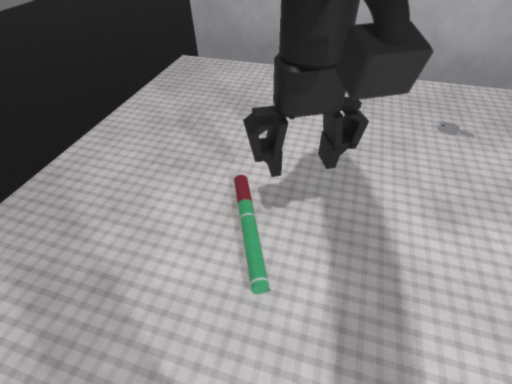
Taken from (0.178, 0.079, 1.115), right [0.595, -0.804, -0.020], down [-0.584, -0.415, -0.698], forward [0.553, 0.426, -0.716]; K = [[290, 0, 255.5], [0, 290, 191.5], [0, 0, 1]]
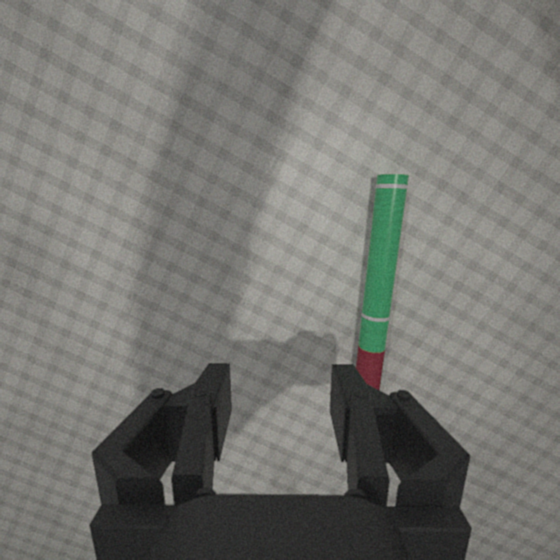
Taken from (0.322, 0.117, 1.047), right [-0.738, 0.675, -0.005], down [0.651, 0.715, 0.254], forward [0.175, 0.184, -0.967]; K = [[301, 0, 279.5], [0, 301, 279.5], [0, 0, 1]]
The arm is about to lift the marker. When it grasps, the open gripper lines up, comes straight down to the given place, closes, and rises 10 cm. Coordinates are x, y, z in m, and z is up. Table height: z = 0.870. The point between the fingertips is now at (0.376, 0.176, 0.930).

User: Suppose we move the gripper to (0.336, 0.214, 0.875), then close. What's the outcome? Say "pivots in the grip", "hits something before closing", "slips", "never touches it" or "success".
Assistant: success
